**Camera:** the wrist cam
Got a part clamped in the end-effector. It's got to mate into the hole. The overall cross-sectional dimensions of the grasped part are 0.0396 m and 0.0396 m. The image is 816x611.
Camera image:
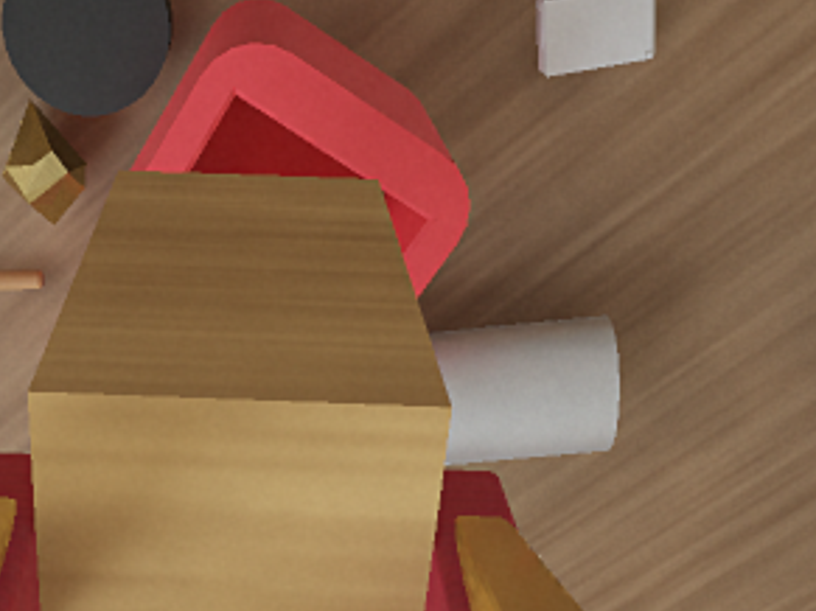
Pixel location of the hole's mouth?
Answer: (271, 256)

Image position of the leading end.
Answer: (243, 299)

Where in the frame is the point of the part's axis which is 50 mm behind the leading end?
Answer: (238, 435)

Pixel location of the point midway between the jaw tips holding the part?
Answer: (235, 515)

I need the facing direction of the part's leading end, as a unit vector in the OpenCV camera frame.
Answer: [0.03, -0.51, 0.86]

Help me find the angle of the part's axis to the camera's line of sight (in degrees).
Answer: 20°

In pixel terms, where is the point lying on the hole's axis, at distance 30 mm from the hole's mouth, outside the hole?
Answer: (272, 313)

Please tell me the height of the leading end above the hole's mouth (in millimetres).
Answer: 31.8 mm

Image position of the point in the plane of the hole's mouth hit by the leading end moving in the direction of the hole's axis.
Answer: (245, 240)

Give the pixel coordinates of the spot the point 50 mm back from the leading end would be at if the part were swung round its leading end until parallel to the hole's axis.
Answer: (238, 435)

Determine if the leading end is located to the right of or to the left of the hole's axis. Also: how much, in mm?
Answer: Left, 4.7 mm

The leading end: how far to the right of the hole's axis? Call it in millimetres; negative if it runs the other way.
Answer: -4.7

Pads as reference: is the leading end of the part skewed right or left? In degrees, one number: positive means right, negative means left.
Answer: 0

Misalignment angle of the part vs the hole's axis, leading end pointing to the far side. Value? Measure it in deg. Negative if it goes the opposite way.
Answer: 0

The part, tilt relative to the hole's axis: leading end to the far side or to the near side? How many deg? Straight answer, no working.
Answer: 0°

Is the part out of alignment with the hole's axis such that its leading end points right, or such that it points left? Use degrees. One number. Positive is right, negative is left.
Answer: 0

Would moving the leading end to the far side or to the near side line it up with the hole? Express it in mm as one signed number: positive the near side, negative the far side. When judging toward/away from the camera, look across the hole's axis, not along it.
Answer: -2.9

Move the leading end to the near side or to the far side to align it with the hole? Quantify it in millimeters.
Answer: Far side, 2.9 mm

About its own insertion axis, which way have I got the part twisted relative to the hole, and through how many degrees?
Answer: Counterclockwise, through 30 degrees.

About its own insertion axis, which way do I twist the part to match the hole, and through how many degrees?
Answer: Clockwise, through 30 degrees.
